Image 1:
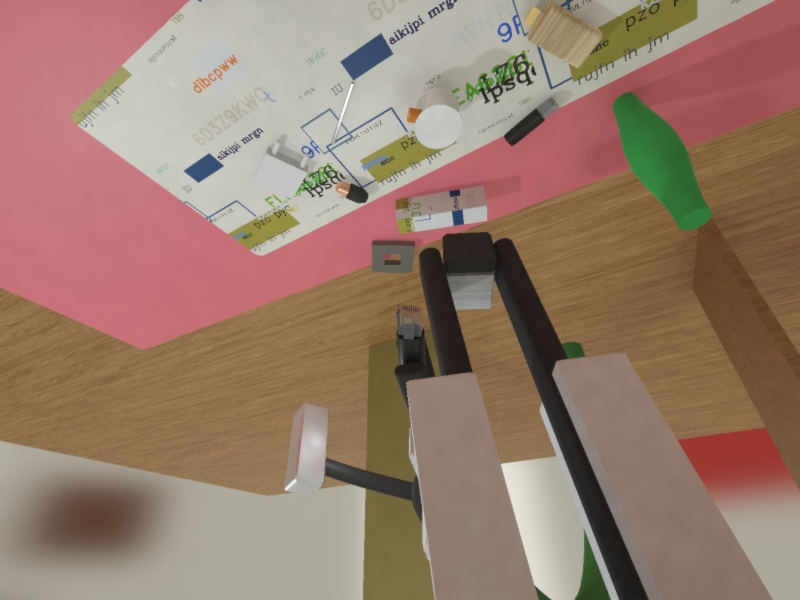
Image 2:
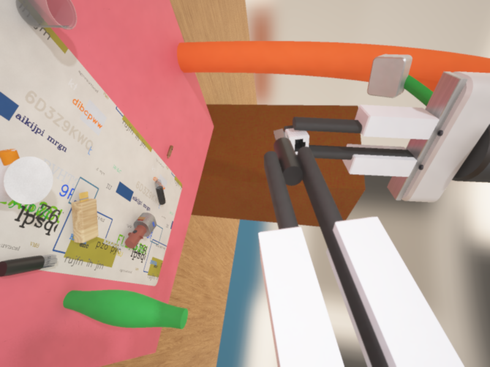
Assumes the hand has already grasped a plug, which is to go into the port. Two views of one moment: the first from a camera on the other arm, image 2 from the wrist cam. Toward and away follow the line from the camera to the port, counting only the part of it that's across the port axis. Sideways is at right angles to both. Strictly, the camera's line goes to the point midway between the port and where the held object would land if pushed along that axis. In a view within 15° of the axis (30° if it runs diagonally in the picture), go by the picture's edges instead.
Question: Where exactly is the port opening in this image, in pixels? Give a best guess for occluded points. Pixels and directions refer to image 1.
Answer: (466, 294)
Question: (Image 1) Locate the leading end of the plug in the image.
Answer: (409, 310)
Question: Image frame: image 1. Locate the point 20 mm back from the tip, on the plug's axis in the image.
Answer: (410, 338)
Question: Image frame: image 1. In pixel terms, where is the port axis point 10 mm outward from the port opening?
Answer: (465, 313)
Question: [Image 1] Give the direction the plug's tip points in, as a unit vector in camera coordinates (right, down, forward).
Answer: [-0.06, -0.74, -0.67]
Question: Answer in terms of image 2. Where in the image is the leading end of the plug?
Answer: (279, 136)
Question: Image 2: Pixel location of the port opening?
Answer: (298, 145)
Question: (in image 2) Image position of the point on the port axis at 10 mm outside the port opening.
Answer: (301, 151)
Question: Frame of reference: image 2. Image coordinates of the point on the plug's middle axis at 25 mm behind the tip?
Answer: (285, 153)
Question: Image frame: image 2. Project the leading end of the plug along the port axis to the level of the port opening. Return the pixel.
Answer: (273, 121)
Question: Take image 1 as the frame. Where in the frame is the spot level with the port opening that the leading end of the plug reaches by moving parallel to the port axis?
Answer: (405, 264)
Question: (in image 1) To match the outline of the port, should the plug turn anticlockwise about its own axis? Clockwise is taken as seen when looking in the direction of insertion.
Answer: no
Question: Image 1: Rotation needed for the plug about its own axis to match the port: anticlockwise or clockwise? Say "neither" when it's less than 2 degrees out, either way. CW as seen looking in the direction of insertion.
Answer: clockwise
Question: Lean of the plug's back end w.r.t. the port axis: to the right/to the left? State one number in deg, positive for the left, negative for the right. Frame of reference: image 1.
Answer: 1
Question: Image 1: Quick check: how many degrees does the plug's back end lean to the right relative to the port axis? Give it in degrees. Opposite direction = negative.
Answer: -1
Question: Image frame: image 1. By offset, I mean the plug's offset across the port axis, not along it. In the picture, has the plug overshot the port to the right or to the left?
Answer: It has overshot to the left.
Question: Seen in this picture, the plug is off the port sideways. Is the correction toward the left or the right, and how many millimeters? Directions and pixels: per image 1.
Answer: Toward the right, 24.8 mm
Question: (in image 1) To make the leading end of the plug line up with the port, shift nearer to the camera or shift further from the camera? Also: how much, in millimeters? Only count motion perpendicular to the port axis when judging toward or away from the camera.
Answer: 21.2 mm nearer
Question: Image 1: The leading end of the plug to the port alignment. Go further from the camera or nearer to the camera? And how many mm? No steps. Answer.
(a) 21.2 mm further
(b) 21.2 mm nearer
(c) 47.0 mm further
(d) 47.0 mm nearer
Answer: b
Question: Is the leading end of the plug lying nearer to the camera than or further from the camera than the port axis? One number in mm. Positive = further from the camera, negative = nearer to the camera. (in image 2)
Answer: -30.8
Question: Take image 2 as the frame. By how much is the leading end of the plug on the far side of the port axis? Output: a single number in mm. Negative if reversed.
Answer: -30.8
